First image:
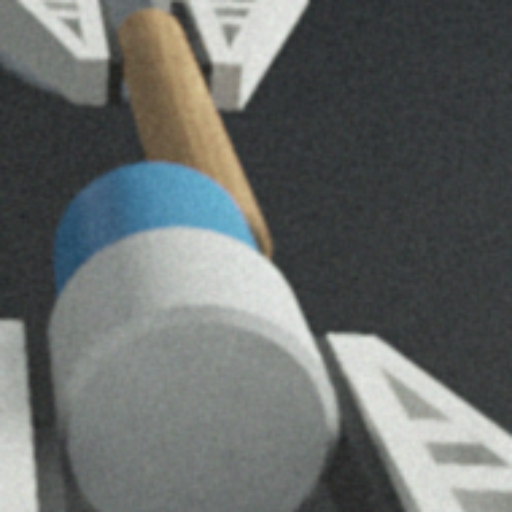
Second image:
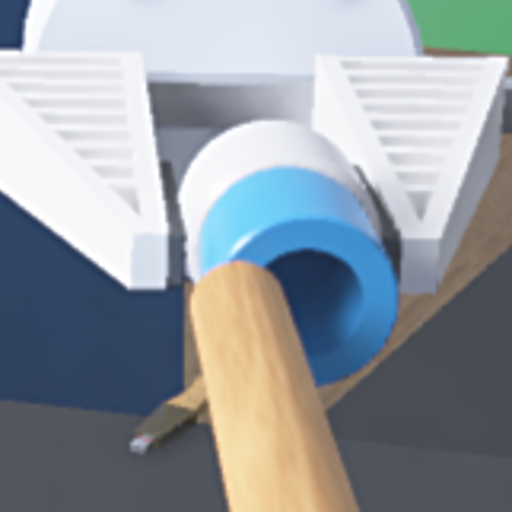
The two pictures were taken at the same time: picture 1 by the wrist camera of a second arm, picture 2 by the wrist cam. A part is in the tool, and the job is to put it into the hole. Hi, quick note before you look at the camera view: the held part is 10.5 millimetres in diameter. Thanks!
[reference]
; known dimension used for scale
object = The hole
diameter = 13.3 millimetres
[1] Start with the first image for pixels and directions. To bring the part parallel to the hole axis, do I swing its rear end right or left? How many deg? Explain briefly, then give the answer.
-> Tip at (223, 254)
50 mm back along its center line: (167, 93)
If it were straight, that would be at (167, 95)
The difference has a component of 0.9 px right
At about 7.17 px/mm, that's 0.9 / 7.17 = 0.1 mm
Its rear end leans asin(0.1 / 50) = 0° that way
So: 0°

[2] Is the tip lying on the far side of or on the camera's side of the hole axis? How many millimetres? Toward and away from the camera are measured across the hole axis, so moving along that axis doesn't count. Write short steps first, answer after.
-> The first image: tip at (223, 254), hole at (151, 252)
The second image: tip at (236, 302), hole at (305, 303)
Let g be the gap along the axis, d the offset away from the first image's camera, and s the offset to the right in the first image
s ≈ 7.4 mm
In the first image it looks -1.9 mm out along the axis: 0.45 g - 0.89 d + 0.04 s = -1.9
In the second image it looks -2.7 mm out along the axis: 0.39 g + 0.69 d - 0.62 s = -2.7
Solving: g = 0.3 mm, d = 2.6 mm
So: 2.6 mm to the far side

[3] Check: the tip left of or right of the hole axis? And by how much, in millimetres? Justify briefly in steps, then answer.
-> Tip at (223, 254), hole at (151, 252)
Gap along the axis ≈ 0.2 mm
Pushed straight in, it lands at (223, 255)
Its miss has a component of 68.7 px right
Scale that way ≈ 9.32 px/mm
Offset = 68.7 / 9.32 = 7.4 mm
So: 7.4 mm right
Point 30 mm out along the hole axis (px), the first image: (124, 147)
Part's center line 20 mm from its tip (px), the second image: (255, 373)
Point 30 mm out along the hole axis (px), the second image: (348, 417)
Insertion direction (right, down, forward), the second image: [0.04, -0.27, 0.96]
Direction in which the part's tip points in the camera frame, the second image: [0.04, -0.27, 0.96]
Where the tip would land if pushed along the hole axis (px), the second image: (236, 302)
